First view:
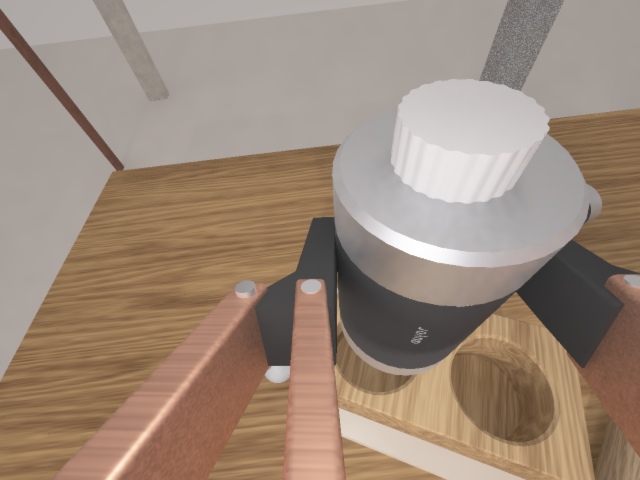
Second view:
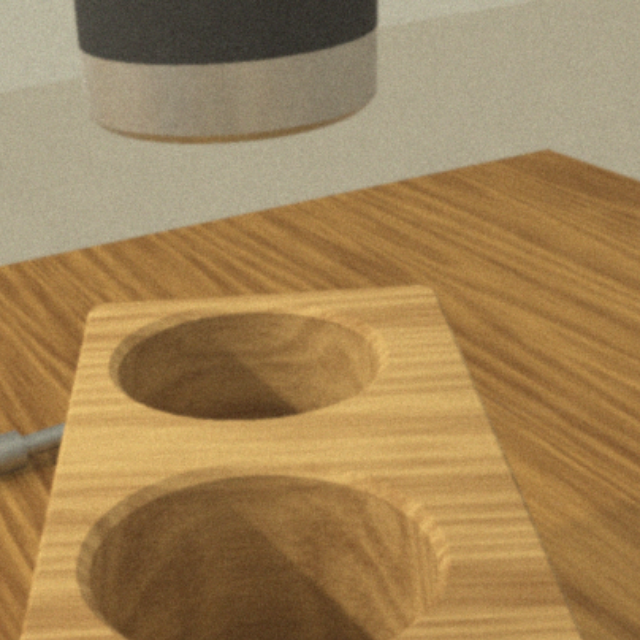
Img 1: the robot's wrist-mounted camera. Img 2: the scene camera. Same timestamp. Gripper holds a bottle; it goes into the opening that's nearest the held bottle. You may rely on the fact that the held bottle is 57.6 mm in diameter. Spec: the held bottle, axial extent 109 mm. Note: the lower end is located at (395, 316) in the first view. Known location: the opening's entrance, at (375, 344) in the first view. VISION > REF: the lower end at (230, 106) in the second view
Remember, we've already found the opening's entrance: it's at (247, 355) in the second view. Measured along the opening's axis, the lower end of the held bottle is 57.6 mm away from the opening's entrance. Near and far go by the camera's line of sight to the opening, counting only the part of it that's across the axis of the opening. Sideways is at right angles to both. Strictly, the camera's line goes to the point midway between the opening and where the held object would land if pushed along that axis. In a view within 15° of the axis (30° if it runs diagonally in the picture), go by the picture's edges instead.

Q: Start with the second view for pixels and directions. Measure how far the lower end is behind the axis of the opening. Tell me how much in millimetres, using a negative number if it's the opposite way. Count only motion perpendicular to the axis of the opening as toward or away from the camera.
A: -6.1
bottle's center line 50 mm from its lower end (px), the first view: (414, 264)
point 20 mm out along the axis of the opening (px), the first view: (377, 334)
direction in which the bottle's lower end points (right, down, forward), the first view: [0.07, 0.59, 0.81]
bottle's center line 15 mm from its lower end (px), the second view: (226, 29)
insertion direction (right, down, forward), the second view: [0.08, 0.89, 0.46]
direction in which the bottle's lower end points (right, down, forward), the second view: [0.08, 0.89, 0.46]
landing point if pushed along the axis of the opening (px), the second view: (243, 367)
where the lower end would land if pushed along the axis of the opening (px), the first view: (383, 348)
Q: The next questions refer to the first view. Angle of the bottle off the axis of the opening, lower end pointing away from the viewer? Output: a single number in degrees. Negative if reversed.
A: 0
